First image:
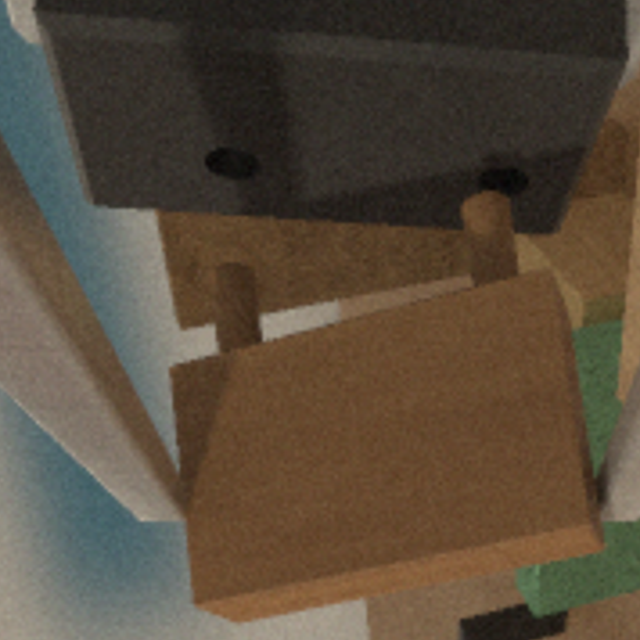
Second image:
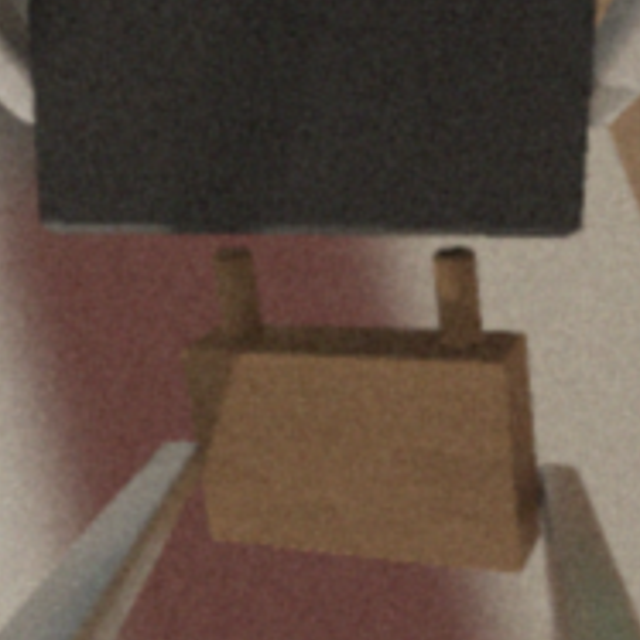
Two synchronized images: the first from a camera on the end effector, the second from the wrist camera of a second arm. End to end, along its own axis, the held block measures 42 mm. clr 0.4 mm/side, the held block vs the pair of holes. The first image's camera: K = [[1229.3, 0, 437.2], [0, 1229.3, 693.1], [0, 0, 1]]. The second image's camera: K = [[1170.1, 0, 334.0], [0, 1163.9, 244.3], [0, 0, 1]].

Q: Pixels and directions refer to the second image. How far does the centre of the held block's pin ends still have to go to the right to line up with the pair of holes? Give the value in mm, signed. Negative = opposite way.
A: 1.6
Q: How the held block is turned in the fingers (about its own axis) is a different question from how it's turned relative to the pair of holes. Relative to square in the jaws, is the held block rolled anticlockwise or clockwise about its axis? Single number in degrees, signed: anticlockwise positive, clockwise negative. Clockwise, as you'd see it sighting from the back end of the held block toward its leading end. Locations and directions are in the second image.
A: 17
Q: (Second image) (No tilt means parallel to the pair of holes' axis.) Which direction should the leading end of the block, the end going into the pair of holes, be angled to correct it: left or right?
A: right
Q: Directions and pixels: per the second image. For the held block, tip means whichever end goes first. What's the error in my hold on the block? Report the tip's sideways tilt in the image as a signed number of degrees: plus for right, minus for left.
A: -7°
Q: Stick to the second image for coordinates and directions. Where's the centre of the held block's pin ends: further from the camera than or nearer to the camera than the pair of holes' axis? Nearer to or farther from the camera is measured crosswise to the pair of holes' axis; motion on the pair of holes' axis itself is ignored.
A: Further
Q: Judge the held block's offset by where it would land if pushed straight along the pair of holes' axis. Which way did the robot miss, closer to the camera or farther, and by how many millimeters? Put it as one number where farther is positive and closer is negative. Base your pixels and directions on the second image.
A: +1.9 mm
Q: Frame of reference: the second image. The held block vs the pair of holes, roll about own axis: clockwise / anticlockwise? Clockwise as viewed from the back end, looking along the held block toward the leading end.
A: Anticlockwise
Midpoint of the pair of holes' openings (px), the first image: [369, 173]
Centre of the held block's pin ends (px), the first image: [354, 237]
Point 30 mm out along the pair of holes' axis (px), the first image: [368, 410]
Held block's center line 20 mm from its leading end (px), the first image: [375, 395]
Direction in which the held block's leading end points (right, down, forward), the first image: [-0.13, -0.98, 0.16]
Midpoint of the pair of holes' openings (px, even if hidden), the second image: [350, 200]
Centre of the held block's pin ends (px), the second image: [337, 250]
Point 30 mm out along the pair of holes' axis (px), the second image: [347, 415]
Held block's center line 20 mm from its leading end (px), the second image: [354, 390]
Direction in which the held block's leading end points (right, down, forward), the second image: [-0.12, -0.96, -0.25]
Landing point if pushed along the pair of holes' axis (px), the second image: [338, 196]
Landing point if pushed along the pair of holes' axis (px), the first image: [355, 181]
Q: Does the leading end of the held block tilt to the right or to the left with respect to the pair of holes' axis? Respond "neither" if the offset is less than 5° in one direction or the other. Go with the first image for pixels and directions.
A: Left
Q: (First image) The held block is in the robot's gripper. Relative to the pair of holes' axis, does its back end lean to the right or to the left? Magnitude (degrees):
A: 7° right
